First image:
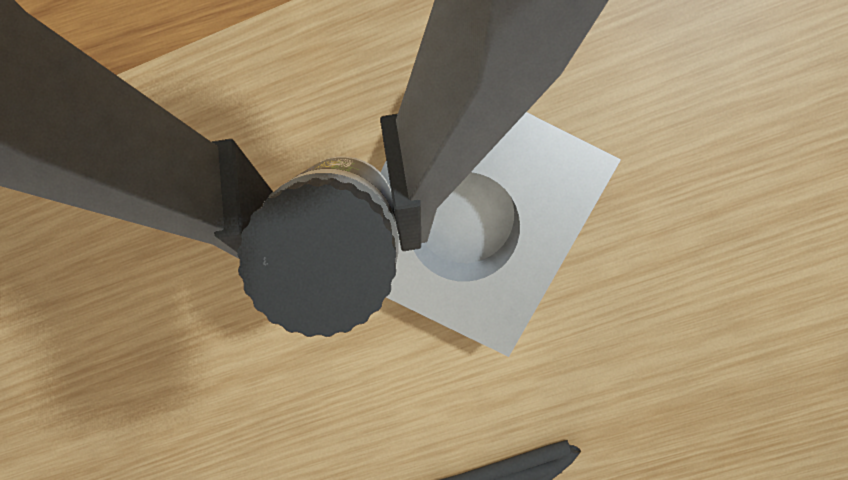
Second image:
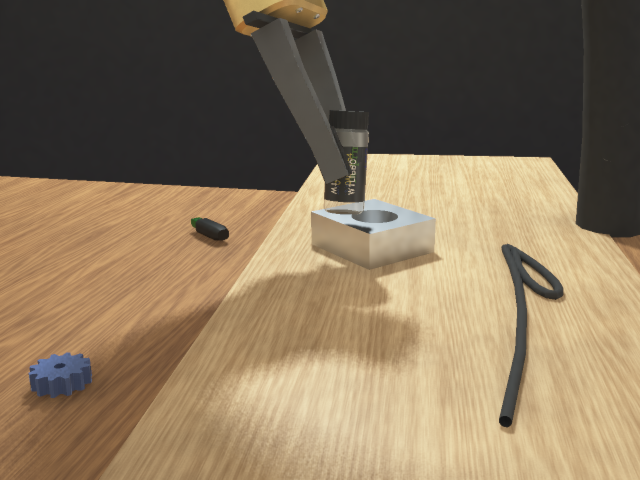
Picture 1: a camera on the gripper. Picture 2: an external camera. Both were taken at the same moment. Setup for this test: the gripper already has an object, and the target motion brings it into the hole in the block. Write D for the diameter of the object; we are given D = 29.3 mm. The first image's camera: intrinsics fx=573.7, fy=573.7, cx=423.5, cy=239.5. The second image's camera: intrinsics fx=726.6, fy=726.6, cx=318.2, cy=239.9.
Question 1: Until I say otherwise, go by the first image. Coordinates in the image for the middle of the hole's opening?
[463, 227]

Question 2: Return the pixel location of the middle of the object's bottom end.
[344, 205]

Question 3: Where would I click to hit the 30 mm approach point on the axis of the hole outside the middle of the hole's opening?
[463, 249]

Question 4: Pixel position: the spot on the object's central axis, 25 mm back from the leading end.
[338, 219]

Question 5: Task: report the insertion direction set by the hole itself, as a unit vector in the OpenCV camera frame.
[0.07, -0.21, 0.97]

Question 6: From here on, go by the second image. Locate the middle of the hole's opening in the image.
[374, 216]

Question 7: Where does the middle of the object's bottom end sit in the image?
[343, 211]

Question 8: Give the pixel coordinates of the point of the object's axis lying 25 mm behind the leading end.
[345, 177]

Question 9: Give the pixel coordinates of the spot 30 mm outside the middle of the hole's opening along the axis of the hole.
[375, 177]

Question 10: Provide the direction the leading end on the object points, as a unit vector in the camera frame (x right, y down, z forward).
[-0.05, 0.98, 0.19]

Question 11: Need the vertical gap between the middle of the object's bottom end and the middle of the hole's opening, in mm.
11.5

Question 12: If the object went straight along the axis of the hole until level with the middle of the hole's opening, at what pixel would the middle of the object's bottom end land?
[343, 227]

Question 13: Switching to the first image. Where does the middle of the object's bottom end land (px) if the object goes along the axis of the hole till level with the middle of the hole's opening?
[351, 199]

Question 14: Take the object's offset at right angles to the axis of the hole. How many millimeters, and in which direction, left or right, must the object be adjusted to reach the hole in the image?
35.6 mm, right

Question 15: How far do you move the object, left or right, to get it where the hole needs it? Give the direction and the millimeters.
35.6 mm right

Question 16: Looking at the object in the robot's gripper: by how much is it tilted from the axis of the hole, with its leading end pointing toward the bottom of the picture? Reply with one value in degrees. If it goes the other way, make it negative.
1

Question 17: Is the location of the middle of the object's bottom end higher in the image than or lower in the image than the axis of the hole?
Higher

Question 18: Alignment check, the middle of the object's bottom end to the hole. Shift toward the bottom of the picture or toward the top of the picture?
Down

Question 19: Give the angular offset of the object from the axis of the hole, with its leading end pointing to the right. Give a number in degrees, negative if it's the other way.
-8
